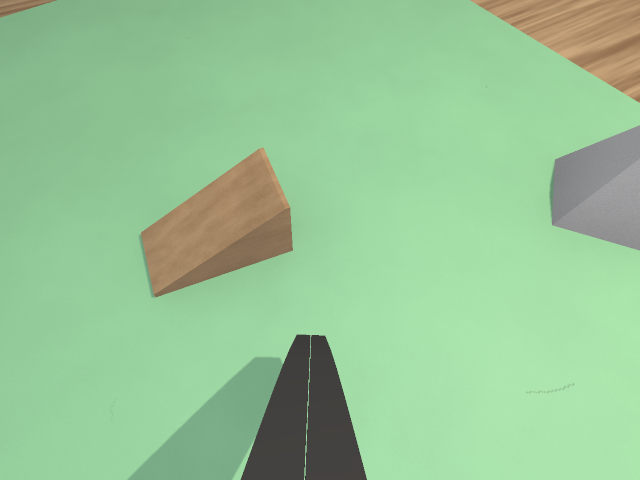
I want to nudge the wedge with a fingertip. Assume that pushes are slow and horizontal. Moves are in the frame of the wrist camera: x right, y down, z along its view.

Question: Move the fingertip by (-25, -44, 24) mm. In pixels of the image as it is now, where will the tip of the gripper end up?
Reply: (251, 224)

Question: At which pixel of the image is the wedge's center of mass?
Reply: (231, 223)

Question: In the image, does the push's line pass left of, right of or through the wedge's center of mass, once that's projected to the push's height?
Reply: Right of it

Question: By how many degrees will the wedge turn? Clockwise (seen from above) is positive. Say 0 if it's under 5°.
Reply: -6
